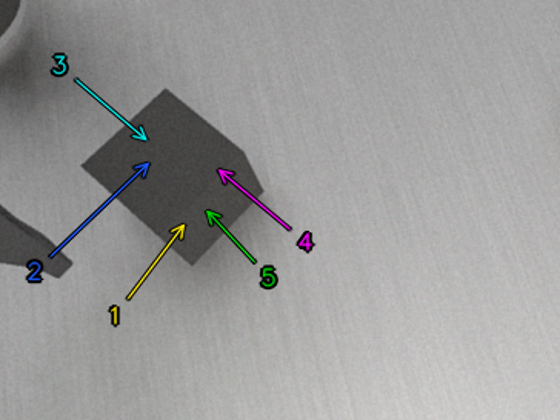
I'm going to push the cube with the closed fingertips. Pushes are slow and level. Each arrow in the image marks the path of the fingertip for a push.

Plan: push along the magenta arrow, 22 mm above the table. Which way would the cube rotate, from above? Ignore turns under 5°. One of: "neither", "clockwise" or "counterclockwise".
counterclockwise
